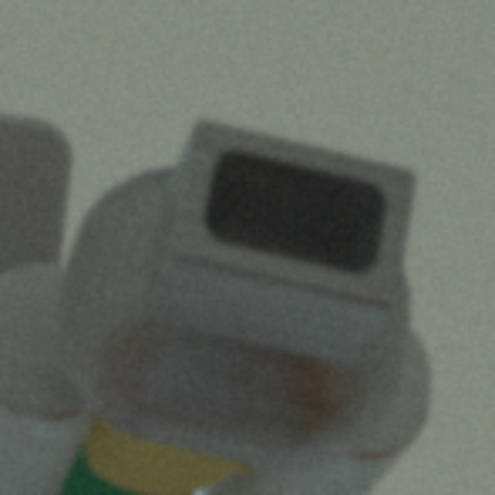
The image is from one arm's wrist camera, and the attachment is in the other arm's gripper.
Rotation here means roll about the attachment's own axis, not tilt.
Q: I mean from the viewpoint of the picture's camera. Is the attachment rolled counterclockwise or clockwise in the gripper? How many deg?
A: 6° clockwise
